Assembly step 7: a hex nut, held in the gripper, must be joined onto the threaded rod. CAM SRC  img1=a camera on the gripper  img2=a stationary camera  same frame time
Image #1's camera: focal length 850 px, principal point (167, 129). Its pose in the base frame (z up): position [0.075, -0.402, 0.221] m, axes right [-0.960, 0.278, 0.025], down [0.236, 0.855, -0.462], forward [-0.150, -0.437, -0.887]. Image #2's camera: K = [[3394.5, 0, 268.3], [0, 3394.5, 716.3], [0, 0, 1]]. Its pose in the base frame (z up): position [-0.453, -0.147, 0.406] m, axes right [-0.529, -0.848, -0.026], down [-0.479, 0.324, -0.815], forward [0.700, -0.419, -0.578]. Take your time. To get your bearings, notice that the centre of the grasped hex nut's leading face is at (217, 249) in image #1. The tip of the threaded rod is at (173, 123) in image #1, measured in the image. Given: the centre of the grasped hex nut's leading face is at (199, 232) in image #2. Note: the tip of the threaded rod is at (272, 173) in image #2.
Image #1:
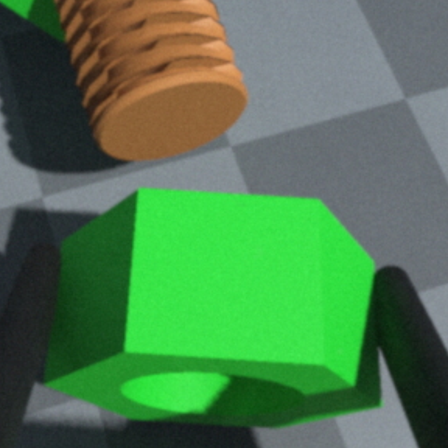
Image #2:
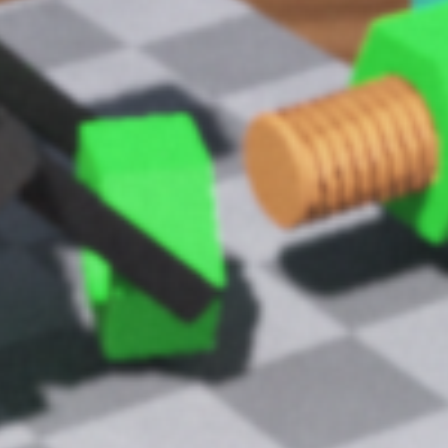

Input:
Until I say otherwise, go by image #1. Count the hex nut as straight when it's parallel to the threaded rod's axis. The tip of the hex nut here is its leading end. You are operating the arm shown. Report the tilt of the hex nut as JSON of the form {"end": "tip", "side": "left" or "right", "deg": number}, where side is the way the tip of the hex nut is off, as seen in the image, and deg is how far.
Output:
{"end": "tip", "side": "right", "deg": 19}
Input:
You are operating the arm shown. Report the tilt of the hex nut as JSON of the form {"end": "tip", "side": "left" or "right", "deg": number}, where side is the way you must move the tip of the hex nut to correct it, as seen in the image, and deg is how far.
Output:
{"end": "tip", "side": "left", "deg": 19}
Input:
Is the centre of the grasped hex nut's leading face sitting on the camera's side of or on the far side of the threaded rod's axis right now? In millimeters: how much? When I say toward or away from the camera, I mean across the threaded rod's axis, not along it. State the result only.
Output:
Far side, 7 mm
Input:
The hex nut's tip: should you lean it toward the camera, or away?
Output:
toward
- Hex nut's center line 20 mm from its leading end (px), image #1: (212, 392)
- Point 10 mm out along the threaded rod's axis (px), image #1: (193, 184)
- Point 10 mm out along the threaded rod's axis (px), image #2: (228, 187)
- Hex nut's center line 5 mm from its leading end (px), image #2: (174, 235)
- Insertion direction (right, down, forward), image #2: [0.85, -0.32, 0.42]
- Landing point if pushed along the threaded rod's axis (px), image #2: (278, 208)
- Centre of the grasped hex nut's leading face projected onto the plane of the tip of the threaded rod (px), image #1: (182, 142)
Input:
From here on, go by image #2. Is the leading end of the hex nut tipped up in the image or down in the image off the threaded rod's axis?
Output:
Down
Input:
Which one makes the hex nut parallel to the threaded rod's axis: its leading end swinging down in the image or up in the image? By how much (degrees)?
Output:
Up, 11 degrees
